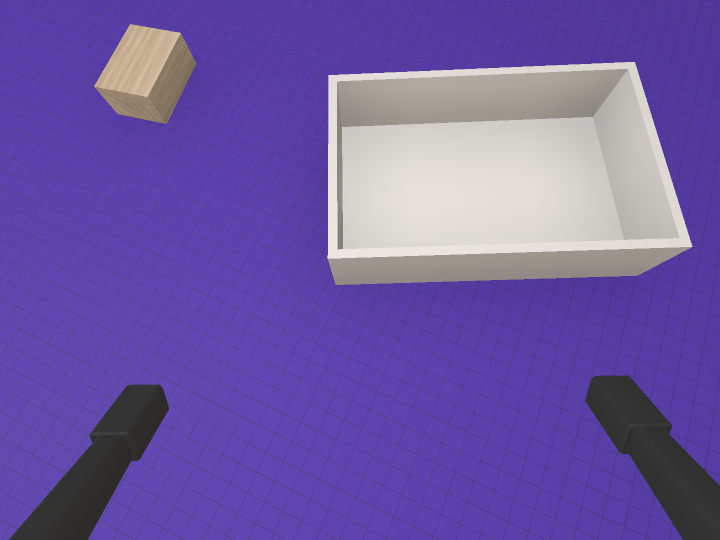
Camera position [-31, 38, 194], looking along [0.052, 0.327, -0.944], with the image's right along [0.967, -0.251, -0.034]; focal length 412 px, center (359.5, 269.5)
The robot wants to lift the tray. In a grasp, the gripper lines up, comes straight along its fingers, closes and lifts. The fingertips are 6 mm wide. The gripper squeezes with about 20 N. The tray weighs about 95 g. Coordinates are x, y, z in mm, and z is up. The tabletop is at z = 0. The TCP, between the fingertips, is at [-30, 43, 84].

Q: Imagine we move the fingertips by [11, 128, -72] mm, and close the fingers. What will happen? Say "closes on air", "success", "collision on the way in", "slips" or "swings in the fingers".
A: success

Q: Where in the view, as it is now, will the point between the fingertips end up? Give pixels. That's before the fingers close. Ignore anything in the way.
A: [331, 148]

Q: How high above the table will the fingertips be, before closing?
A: 11 mm

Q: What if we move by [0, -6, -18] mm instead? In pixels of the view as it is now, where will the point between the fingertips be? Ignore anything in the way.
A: [379, 416]

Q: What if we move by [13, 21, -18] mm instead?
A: [396, 318]
